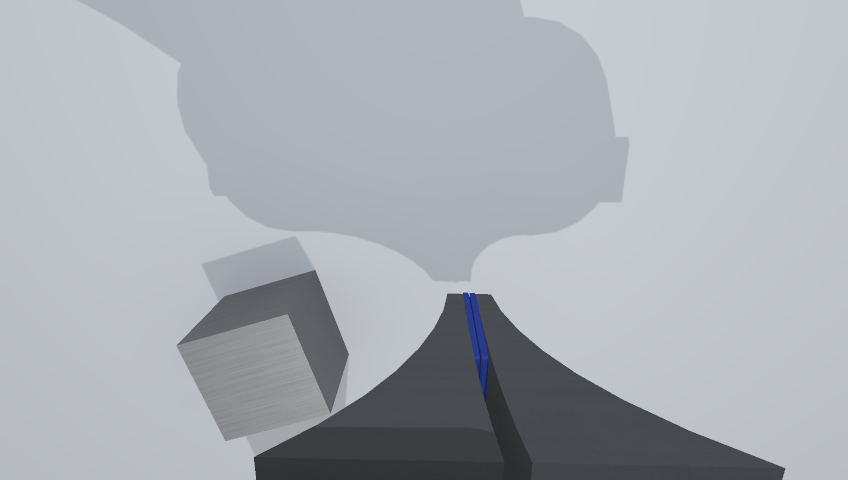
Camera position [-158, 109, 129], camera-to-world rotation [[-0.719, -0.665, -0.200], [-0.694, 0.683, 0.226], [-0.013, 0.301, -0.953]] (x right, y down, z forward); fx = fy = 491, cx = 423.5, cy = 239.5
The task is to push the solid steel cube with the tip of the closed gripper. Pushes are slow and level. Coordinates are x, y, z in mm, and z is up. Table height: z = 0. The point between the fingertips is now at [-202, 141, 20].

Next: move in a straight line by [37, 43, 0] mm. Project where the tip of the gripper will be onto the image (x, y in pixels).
[239, 333]

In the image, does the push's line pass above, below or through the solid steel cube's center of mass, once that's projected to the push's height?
Above it

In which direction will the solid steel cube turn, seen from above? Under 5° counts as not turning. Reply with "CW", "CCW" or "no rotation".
CCW

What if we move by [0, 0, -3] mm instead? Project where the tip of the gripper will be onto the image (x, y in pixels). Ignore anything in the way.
[466, 310]
